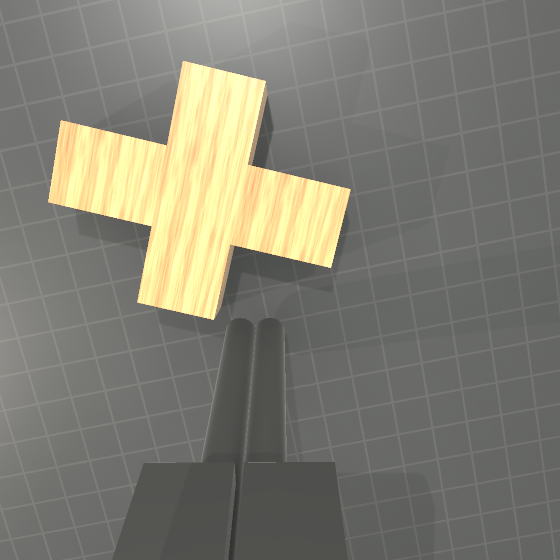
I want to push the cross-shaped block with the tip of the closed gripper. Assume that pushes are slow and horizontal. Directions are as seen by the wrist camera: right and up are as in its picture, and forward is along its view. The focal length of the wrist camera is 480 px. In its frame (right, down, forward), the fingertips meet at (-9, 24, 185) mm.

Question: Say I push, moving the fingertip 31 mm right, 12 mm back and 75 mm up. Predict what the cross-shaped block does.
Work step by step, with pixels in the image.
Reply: The push goes from (255, 343) to (339, 138).
In the image, it goes mostly up.
The center of mass is at (203, 196).
The push's line passes right of the center of mass.
Pushing up, right of the center of mass, turns it counterclockwise.
Answer: It slides, and turns counterclockwise by about 50° (seen from above).

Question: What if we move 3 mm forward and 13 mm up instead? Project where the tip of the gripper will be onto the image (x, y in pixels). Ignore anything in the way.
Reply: (256, 308)
